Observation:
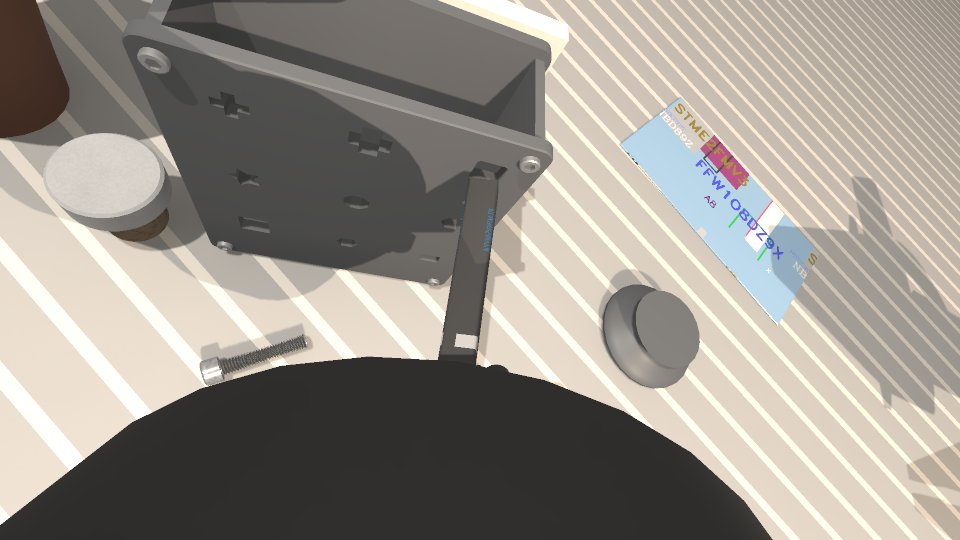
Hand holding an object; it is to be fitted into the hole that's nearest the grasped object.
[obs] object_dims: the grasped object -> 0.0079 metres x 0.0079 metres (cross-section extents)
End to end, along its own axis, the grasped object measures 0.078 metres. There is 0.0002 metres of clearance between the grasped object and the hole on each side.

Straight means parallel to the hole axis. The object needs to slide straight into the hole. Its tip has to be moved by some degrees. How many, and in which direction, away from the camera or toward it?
3.8 degrees, toward the camera.

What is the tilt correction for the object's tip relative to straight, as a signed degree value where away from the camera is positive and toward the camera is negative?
-3.8°

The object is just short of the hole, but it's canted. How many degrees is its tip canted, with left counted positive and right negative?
-4.5°

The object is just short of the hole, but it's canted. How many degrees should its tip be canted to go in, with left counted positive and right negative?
+4.5°

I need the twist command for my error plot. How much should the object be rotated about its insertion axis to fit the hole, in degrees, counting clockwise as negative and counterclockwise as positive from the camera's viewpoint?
-22.2°

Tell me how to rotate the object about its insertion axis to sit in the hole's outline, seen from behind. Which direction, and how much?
Clockwise, 22.2 degrees

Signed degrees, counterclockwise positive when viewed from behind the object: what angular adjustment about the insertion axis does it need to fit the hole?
-22.2

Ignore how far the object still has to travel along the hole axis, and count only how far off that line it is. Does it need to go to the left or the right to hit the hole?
right

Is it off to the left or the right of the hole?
left

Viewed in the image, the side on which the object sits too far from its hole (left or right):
Left
